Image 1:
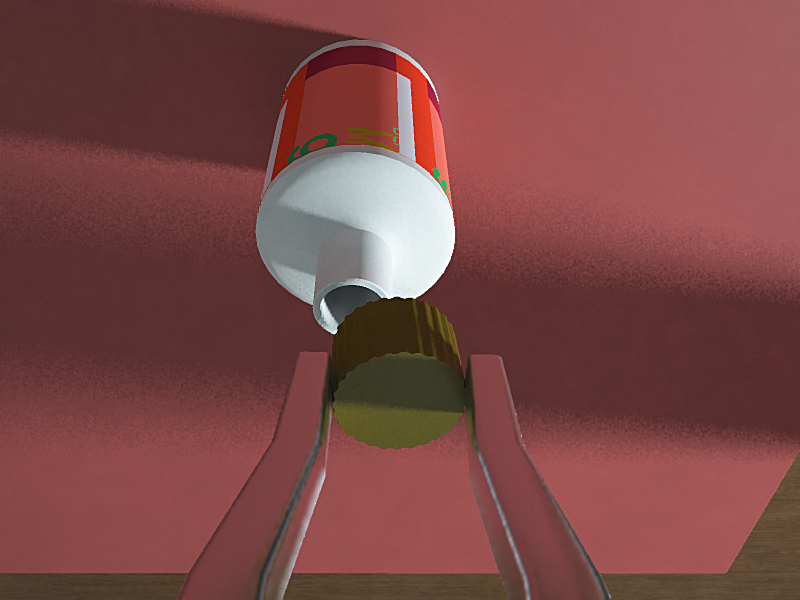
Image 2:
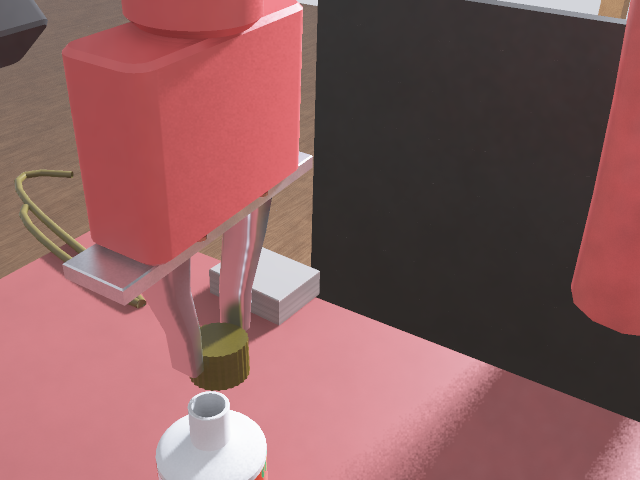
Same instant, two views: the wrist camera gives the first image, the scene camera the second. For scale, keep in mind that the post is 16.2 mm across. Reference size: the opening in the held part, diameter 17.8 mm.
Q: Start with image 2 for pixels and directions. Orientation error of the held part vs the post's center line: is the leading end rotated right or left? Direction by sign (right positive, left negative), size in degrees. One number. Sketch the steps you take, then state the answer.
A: Leading end at (219, 372)
10 mm back along its center line: (218, 350)
If it were straight, that would be at (218, 352)
The difference has a component of 0.3 px left
At about 2.63 px/mm, that's 0.3 / 2.63 = 0.1 mm
Its rear end leans asin(0.1 / 10) = 1° that way, so its leading end points right
Answer: 1

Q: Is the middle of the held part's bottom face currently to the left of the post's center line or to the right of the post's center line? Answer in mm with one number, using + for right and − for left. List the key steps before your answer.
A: Leading end at (219, 372), post at (208, 405)
Gap along the axis ≈ 10.7 mm
Pushed straight on, it lands at (220, 392)
Its miss has a component of 13.0 px right
Scale that way ≈ 2.56 px/mm
Offset = 13.0 / 2.56 = 5.1 mm
Answer: 5.1

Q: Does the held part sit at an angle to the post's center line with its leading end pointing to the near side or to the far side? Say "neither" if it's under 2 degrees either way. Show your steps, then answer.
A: If it were straight, the held part would be seen about 49° from end-on
It's seen about 54° from end-on
Its rear end leans 54 - 49 = 5° to the far side, so its leading end points to the near side
Answer: near side

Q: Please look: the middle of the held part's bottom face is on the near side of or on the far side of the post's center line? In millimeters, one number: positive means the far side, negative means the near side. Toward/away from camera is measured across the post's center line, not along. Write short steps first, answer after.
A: Image 2: leading end at (219, 372), post at (208, 405)
Image 1: leading end at (394, 346), post at (352, 310)
Let g be the gap along the axis, d the offset away from image 2's camera, and s the offset to the right in image 2
s ≈ 5.1 mm
In image 2 it looks 12.1 mm out along the axis: 0.72 g + 0.69 d - 0.01 s = 12.1
In image 1 it looks 6.5 mm out along the axis: 0.66 g - 0.52 d + 0.54 s = 6.5
Solving: g = 10.7 mm, d = 6.4 mm
Answer: 6.4

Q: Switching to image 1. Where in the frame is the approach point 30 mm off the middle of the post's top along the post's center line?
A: (347, 426)

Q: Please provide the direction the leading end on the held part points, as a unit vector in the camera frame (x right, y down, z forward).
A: [-0.08, -0.60, 0.80]

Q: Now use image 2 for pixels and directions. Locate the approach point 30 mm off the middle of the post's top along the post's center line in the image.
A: (204, 344)

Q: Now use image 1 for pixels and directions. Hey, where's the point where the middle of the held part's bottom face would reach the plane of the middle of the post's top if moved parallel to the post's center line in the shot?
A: (393, 309)

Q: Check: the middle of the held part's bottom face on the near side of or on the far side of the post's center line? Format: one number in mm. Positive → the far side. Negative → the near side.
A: -0.4
